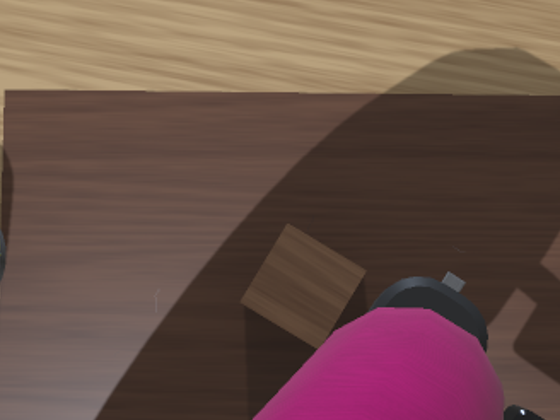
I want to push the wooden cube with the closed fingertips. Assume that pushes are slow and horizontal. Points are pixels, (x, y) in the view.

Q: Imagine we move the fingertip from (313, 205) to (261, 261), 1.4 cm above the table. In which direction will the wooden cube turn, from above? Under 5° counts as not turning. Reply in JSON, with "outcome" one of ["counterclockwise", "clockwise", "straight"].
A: {"outcome": "counterclockwise"}
